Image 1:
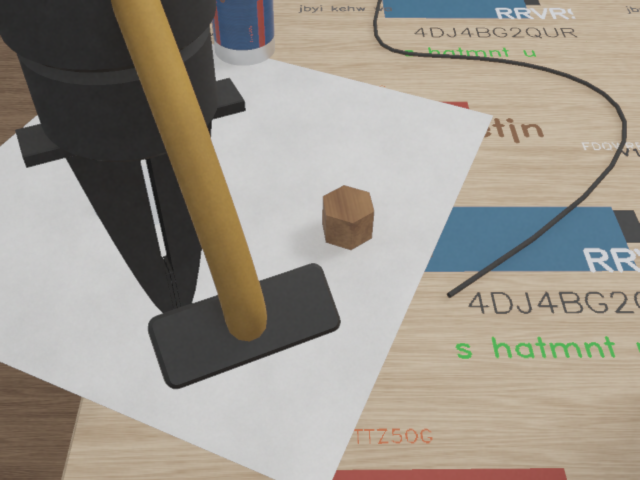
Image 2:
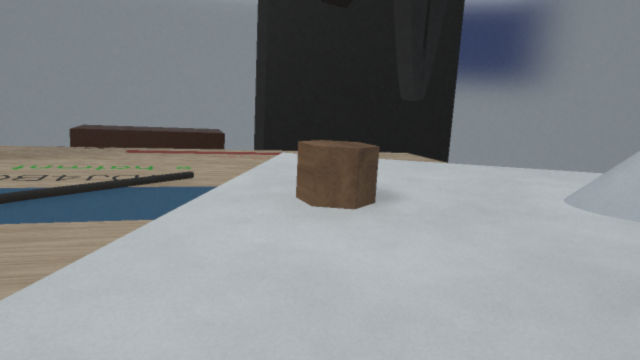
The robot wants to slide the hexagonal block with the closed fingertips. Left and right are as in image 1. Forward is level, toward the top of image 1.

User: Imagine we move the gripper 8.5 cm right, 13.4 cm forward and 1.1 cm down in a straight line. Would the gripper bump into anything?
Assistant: No
